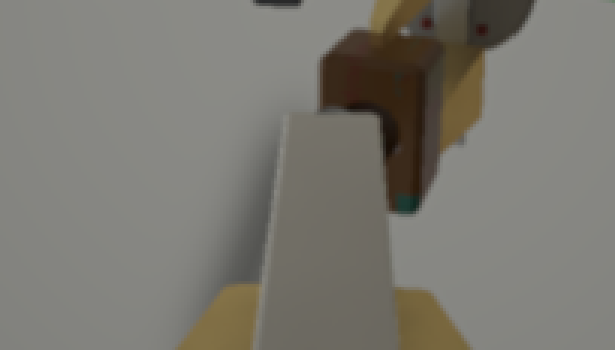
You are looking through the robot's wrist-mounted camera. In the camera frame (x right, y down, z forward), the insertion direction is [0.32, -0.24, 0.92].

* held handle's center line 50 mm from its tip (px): (329, 245)
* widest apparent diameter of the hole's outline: 66 px
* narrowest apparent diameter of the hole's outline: 57 px
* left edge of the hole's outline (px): (336, 128)
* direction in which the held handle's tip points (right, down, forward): [0.00, -0.23, 0.97]
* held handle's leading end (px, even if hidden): (332, 136)
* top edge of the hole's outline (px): (367, 102)
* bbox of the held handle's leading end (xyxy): [302, 108, 361, 163]
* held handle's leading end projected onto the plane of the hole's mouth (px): (348, 115)
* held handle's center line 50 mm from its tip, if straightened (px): (243, 242)

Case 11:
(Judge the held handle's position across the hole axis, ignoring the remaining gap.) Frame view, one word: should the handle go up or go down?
down
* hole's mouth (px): (367, 132)

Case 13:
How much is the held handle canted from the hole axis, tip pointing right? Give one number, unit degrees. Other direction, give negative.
-19

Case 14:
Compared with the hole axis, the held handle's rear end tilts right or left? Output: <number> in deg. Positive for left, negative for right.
-19

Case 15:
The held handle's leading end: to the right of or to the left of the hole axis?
left

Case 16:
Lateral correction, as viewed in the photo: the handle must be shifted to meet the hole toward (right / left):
Right
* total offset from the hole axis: 6.4 mm
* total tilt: 19°
